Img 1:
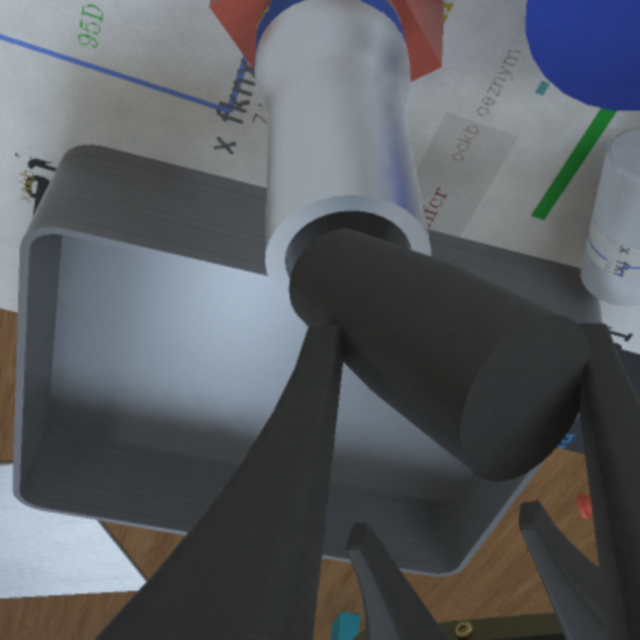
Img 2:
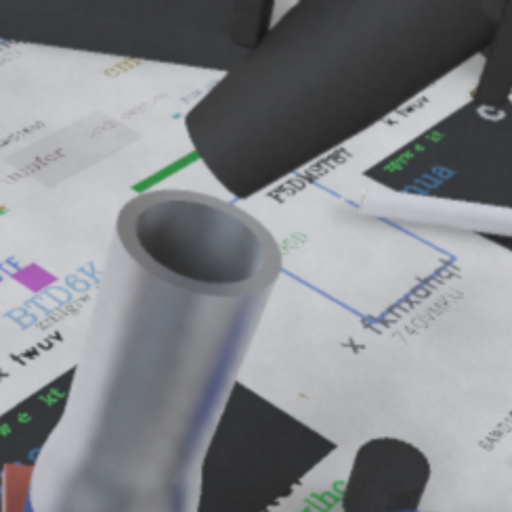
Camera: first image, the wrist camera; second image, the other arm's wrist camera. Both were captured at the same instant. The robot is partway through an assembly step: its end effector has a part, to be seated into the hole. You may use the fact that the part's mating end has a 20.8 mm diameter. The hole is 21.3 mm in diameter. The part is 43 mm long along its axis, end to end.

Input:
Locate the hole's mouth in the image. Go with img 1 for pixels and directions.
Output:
[349, 260]
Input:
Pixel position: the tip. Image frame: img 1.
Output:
[334, 278]
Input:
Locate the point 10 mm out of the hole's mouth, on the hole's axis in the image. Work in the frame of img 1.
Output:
[352, 301]
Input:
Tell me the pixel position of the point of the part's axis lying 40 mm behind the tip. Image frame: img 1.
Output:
[511, 388]
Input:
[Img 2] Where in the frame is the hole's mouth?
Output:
[200, 240]
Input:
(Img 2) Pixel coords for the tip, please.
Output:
[217, 156]
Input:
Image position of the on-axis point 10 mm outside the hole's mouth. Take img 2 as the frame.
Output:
[218, 188]
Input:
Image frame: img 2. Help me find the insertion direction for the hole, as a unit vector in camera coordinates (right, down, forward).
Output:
[-0.22, 0.65, 0.73]
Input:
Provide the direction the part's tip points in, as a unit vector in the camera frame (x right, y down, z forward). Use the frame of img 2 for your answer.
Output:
[-0.74, 0.46, 0.49]
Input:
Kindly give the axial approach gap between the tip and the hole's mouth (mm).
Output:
11 mm
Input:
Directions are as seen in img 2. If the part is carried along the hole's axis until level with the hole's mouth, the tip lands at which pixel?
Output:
[197, 215]
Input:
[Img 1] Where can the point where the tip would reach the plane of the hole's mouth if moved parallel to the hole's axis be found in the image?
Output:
[331, 231]
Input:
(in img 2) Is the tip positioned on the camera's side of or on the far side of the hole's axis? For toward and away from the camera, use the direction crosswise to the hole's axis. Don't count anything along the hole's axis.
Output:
Far side
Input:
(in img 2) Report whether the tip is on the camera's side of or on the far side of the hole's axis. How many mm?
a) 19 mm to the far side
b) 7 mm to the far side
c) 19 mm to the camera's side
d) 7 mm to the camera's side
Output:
b
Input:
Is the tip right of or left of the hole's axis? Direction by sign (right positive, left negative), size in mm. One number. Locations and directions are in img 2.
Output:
-2
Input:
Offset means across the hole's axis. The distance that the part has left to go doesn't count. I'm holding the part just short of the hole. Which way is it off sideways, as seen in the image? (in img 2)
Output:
Left.
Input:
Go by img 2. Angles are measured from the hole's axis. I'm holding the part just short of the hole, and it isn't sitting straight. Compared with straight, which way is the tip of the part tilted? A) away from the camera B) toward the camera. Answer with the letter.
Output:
B
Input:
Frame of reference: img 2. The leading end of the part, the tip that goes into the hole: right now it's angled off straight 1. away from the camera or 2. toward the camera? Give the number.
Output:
2
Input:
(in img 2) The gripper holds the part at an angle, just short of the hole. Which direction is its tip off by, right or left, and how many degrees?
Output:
Left, 34 degrees
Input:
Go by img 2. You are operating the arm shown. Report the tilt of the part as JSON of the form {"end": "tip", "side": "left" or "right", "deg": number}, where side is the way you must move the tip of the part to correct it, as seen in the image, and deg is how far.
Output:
{"end": "tip", "side": "right", "deg": 34}
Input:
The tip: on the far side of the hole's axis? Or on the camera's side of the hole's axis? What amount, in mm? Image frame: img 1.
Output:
Camera's side, 6 mm
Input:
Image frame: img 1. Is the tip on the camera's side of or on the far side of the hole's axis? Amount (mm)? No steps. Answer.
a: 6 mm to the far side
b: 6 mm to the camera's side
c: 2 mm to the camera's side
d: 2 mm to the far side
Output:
b
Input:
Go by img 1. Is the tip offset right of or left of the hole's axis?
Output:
Left
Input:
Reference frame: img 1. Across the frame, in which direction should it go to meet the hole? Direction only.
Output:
right
